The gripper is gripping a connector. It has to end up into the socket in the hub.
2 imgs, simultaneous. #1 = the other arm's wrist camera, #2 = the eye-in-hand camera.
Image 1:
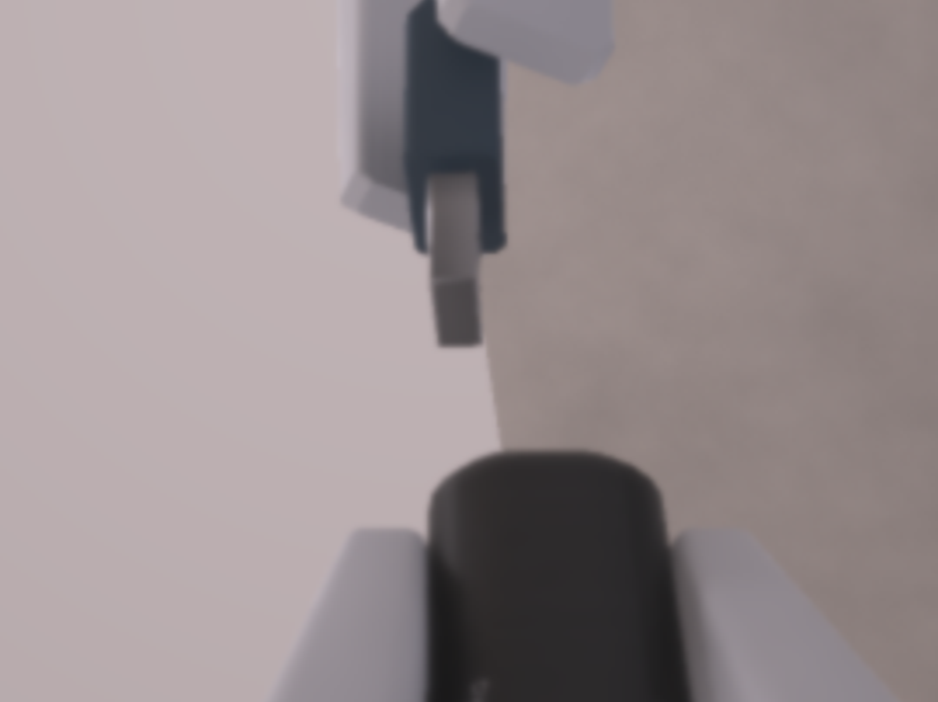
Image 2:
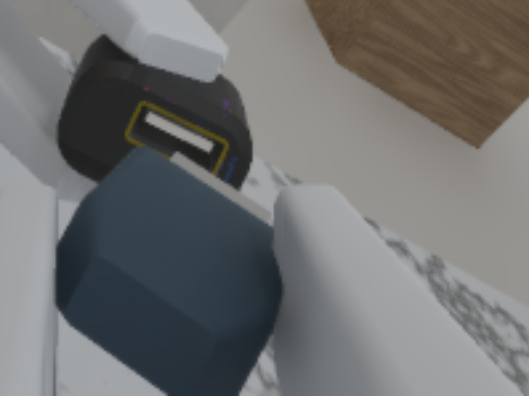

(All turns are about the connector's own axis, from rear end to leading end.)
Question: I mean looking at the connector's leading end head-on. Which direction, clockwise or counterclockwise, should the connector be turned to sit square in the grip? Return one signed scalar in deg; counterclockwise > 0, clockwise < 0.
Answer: -29
